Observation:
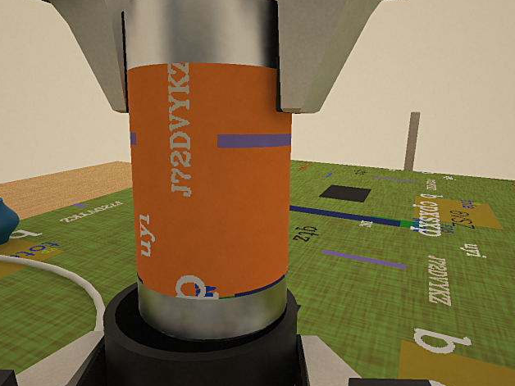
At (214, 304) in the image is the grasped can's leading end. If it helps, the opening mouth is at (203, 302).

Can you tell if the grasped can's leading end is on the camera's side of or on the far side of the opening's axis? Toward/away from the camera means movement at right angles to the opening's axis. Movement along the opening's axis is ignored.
Camera's side
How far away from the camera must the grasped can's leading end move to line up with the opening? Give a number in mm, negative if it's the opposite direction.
+2
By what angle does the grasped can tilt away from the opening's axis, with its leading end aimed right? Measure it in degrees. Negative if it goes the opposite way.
0
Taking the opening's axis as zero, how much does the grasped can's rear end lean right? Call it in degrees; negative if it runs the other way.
0
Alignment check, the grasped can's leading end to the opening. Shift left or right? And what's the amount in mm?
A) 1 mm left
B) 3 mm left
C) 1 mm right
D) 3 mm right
B
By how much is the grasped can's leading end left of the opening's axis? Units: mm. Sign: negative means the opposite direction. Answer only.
-3
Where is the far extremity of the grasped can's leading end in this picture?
(213, 277)
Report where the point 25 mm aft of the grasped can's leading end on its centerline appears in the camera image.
(213, 224)
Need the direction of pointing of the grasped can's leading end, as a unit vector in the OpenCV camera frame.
[-0.01, 0.98, 0.18]
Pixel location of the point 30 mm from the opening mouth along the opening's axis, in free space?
(202, 207)
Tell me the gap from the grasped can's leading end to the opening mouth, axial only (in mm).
0
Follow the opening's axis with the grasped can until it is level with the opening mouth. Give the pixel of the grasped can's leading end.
(214, 304)
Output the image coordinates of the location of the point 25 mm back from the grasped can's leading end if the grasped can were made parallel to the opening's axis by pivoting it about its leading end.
(213, 224)
